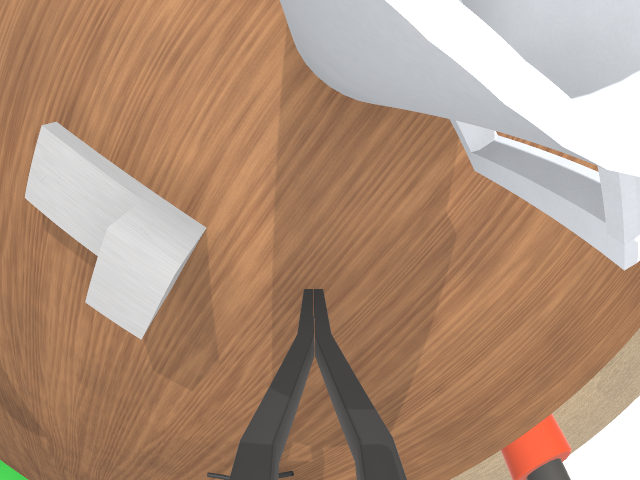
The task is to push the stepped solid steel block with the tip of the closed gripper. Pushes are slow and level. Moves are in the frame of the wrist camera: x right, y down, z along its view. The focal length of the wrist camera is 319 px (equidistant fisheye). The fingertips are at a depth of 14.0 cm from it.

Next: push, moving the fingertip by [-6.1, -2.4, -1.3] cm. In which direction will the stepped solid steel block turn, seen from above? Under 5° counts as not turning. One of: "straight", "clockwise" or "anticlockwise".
straight

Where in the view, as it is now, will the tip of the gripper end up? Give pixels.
[171, 248]

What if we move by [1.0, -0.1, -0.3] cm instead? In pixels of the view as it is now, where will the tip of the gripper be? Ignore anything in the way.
[336, 299]
